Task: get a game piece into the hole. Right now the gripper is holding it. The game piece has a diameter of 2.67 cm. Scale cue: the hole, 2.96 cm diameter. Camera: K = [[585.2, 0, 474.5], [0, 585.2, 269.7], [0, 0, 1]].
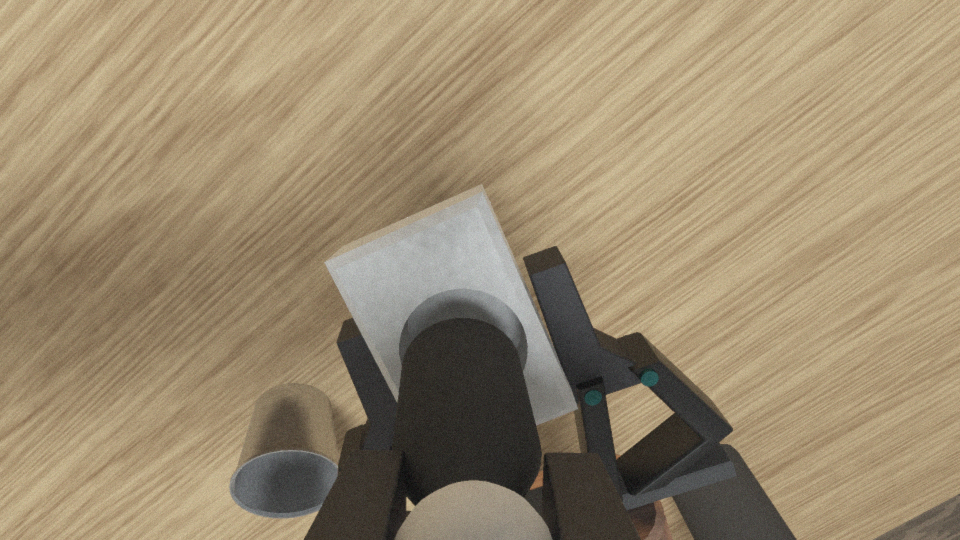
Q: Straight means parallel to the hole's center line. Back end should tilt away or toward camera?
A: toward

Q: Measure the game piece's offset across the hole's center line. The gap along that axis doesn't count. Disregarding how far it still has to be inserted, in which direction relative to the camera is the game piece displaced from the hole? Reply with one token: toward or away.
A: away

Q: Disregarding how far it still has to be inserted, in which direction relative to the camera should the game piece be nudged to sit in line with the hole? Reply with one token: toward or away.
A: toward

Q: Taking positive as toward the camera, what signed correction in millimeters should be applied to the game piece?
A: +3 mm

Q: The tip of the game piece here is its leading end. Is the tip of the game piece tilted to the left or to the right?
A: The tip is tilted to the left.

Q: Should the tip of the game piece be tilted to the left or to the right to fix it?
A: The tip should be tilted to the right.

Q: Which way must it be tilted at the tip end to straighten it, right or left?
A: right
